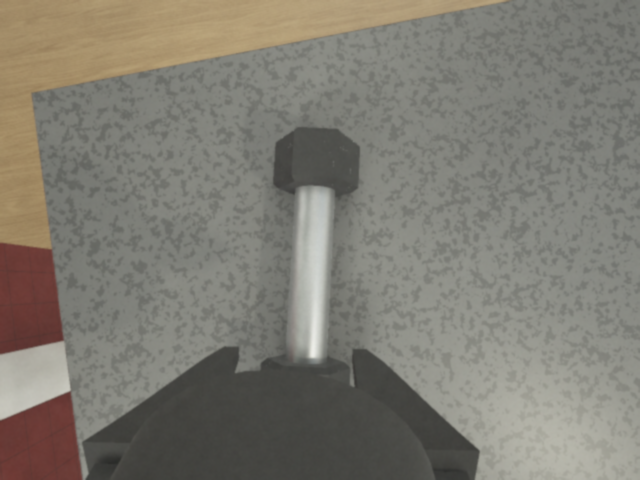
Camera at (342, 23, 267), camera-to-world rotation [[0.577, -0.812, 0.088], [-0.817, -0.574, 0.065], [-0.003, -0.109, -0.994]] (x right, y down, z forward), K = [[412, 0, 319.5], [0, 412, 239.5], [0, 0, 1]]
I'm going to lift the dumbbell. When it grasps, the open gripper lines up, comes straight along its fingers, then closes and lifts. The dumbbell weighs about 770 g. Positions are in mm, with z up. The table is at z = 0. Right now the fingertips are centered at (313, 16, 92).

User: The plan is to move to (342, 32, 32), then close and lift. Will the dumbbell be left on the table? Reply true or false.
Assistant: true

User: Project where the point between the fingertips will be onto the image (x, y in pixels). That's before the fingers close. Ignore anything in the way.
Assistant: (308, 276)

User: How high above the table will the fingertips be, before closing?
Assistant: 32 mm
